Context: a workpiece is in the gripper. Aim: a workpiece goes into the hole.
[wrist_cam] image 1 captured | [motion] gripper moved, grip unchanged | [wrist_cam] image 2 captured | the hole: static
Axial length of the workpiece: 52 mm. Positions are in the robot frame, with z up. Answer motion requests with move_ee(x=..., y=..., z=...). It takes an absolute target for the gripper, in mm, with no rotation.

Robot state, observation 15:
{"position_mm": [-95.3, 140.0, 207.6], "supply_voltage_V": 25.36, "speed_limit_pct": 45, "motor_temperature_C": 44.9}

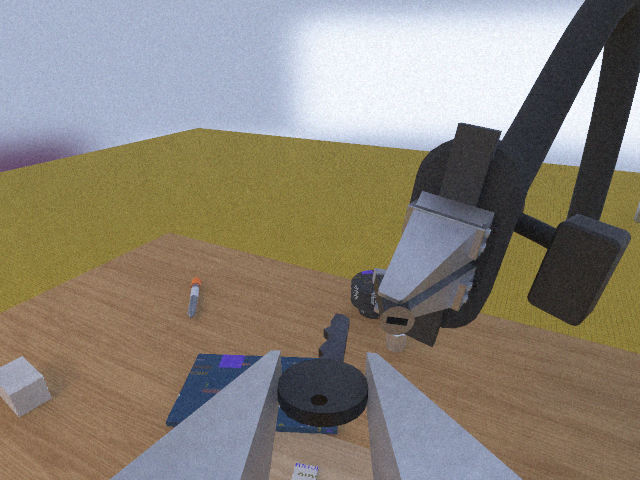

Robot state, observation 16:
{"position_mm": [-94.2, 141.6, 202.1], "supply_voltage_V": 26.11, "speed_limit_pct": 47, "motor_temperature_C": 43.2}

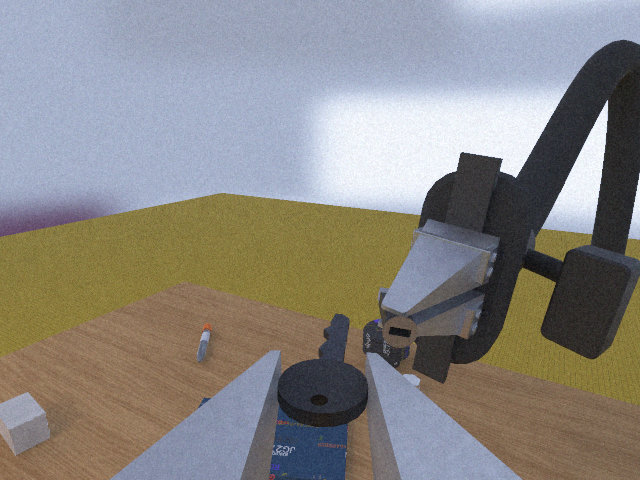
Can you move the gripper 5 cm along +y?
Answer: move_ee(x=-94.2, y=191.6, z=202.1)
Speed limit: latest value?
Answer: 47%
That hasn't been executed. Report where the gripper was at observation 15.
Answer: [-95.3, 140.0, 207.6]
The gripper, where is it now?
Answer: [-94.2, 141.6, 202.1]
